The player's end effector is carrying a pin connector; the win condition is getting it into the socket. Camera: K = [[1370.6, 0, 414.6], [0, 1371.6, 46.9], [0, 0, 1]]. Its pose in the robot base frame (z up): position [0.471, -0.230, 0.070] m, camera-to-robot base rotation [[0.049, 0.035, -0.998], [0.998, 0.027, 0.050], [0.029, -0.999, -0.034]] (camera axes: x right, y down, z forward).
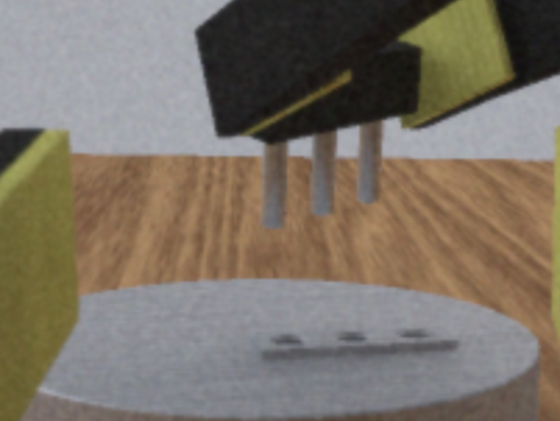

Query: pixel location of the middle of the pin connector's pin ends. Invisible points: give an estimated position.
(322, 211)
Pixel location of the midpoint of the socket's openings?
(353, 336)
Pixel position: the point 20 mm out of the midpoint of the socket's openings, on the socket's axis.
(356, 228)
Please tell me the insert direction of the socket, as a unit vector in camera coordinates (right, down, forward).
[-0.03, 1.00, 0.03]
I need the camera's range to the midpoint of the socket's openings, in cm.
25.9 cm
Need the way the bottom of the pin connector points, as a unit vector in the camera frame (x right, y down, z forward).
[-0.05, 0.97, 0.24]
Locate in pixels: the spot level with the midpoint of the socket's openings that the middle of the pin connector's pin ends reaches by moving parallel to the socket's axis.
(319, 316)
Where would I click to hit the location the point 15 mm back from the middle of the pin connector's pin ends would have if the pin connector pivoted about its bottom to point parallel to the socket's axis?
(324, 134)
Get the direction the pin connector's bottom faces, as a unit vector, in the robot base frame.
[-0.21, -0.01, -0.98]
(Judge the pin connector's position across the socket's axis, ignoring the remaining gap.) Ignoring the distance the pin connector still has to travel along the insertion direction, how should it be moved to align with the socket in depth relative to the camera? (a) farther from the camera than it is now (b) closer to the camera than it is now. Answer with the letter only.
b
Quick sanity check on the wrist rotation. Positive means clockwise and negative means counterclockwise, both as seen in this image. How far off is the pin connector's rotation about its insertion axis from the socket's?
-25°
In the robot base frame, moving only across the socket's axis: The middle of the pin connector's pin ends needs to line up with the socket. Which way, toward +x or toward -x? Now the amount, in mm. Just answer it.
15.8 mm +x
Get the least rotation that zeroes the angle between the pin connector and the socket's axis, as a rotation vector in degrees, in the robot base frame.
[1, -12, 0]
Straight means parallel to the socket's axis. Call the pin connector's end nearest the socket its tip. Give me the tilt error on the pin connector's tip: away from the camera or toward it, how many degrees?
Away from the camera, 12°
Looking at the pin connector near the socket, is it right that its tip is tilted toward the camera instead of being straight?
No
